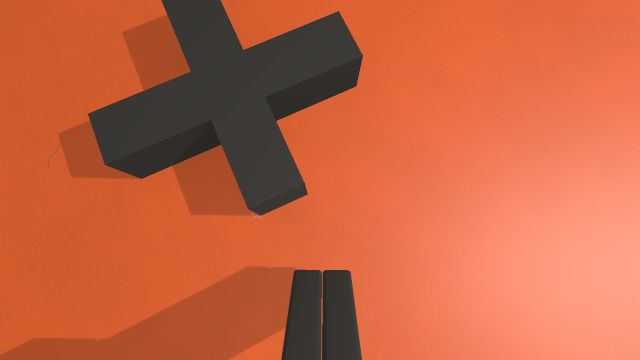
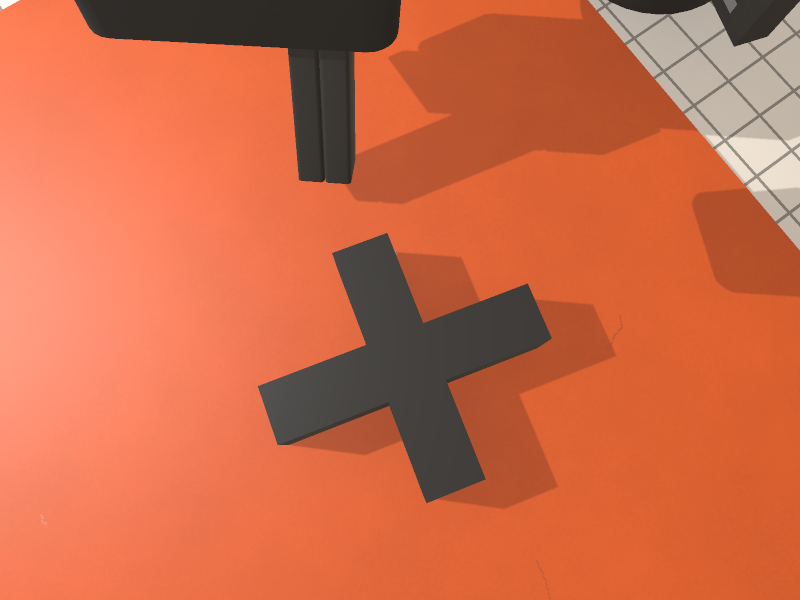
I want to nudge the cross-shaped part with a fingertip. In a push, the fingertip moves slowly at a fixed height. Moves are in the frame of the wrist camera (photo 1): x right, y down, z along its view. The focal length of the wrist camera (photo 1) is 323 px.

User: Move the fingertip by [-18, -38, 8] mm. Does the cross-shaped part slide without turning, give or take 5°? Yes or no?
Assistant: Yes

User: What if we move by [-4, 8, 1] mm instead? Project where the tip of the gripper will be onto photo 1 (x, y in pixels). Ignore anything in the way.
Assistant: [307, 316]

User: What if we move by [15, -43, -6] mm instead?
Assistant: [374, 144]
